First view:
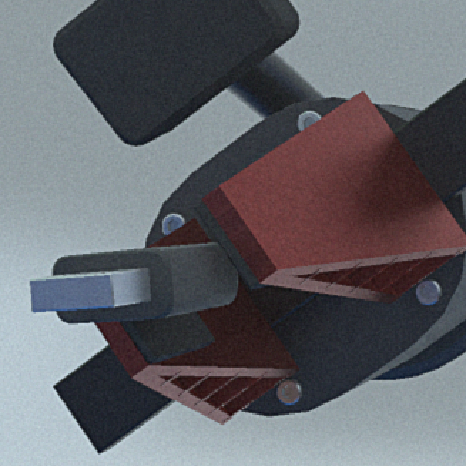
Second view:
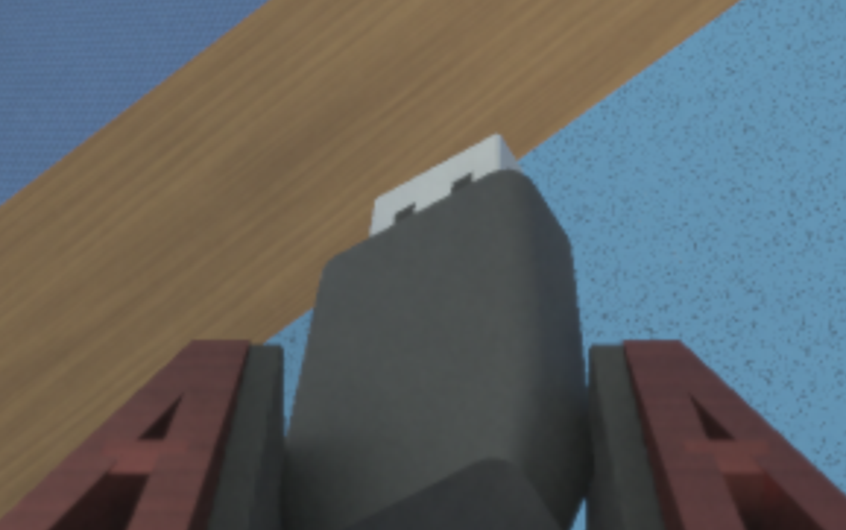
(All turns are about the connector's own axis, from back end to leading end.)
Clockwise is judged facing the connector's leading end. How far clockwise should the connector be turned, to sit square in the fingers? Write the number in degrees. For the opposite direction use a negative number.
-31

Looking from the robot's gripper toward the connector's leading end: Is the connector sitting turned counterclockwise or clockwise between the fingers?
Counterclockwise

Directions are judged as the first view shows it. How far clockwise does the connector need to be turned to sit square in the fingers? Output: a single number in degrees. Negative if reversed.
-31
